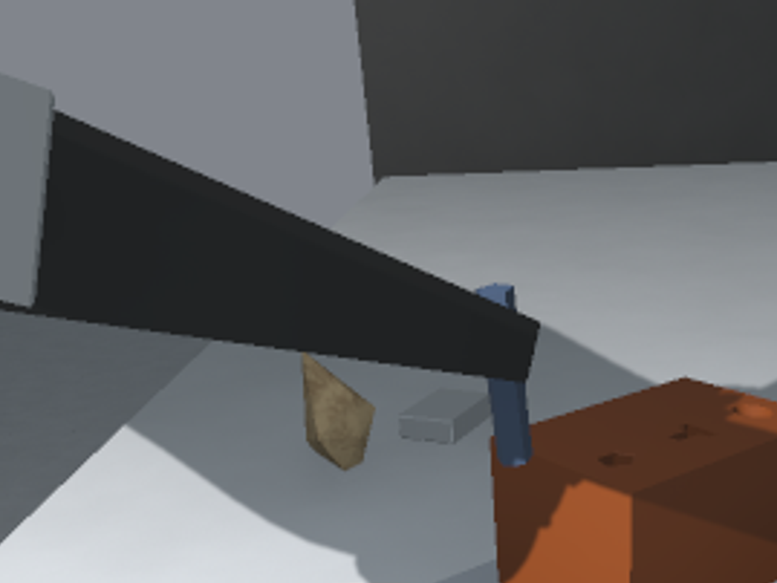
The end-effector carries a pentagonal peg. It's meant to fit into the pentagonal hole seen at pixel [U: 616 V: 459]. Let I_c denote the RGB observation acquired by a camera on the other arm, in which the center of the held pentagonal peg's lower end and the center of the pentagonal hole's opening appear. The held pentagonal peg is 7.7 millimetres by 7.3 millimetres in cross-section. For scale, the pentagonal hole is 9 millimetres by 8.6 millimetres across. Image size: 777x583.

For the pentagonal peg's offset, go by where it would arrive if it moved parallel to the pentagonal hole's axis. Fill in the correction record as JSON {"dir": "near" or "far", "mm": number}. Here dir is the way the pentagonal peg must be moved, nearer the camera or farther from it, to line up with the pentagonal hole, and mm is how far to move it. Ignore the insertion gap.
{"dir": "far", "mm": 19}
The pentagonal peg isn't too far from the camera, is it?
No, it isn't.
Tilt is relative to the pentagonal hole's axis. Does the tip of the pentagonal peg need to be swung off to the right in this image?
No.
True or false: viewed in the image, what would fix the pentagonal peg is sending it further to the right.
True
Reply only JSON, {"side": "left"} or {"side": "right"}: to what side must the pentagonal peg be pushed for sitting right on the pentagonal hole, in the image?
{"side": "right"}
